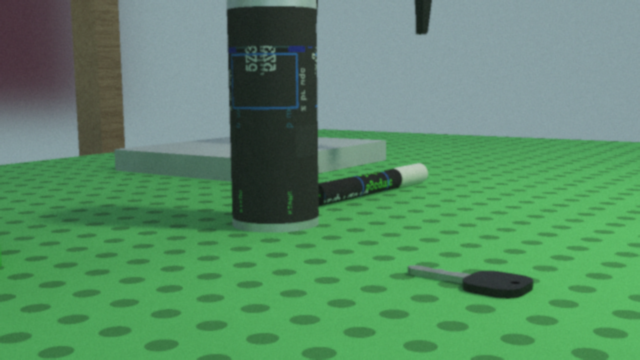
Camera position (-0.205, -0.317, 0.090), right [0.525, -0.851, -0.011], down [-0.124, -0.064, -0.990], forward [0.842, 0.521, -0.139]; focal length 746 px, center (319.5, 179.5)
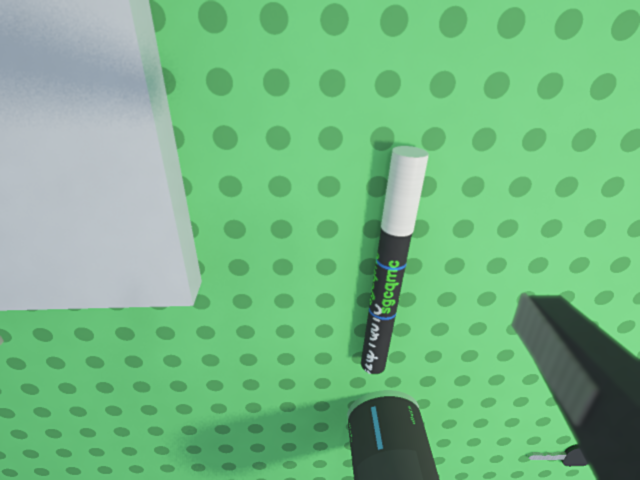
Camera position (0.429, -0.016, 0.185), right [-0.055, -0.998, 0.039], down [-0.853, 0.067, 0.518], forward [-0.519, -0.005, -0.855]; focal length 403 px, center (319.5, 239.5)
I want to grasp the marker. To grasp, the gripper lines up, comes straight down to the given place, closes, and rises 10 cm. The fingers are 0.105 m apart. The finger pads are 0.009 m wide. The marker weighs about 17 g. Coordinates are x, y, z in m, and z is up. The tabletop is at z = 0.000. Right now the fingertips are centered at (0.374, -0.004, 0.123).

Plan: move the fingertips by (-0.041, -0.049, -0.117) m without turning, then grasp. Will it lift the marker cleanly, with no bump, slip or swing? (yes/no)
yes

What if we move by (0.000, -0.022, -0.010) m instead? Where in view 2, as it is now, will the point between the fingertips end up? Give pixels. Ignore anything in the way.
(364, 278)

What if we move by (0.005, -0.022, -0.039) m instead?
(347, 203)

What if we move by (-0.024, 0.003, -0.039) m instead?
(270, 291)

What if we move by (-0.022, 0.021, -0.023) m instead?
(204, 324)
